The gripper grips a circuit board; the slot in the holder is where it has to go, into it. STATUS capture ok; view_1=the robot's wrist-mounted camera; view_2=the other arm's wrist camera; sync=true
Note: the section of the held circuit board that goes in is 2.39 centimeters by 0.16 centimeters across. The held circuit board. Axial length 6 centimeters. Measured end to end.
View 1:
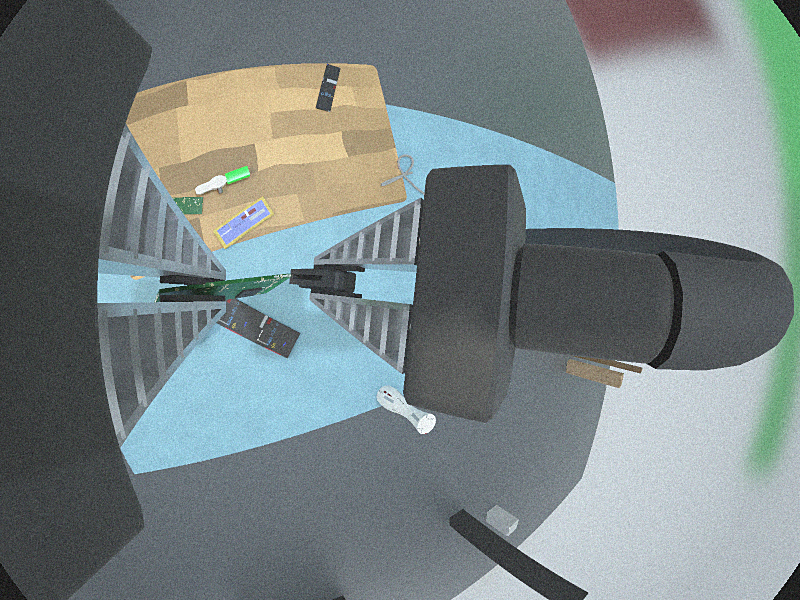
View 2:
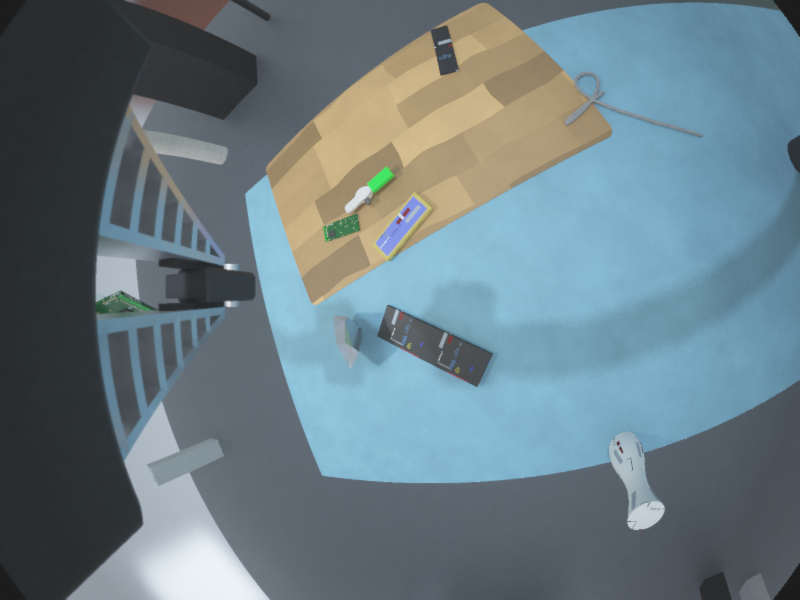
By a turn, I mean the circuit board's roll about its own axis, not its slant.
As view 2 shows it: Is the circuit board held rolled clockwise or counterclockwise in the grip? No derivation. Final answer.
Clockwise
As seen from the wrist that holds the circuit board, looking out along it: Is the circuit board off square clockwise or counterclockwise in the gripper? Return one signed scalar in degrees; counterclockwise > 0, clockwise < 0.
17
